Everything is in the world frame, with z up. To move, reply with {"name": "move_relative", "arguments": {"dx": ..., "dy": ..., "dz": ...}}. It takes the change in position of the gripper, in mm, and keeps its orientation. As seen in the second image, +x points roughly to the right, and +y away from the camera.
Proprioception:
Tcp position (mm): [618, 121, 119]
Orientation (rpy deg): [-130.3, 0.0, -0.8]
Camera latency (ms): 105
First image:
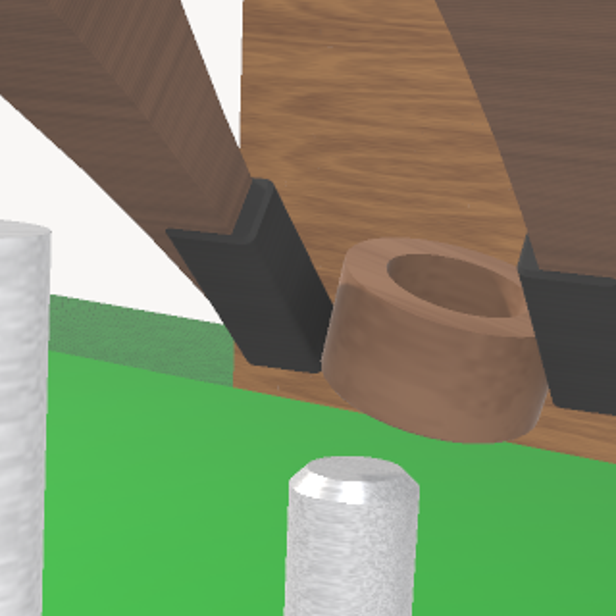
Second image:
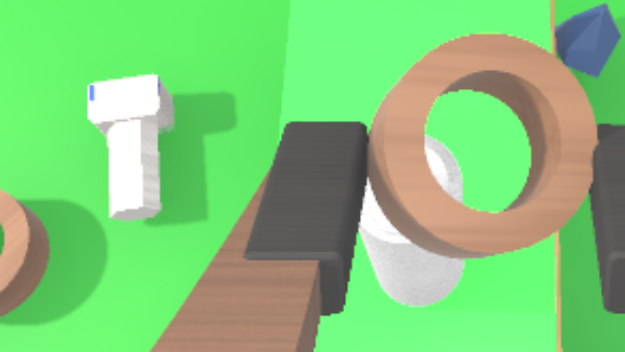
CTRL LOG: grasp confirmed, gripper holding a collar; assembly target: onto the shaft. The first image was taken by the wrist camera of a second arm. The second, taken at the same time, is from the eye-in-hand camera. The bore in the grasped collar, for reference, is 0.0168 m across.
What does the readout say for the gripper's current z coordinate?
119 mm
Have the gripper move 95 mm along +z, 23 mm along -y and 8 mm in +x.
{"name": "move_relative", "arguments": {"dx": 8, "dy": -23, "dz": 95}}
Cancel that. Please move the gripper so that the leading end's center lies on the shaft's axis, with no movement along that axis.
{"name": "move_relative", "arguments": {"dx": -9, "dy": -1, "dz": 0}}
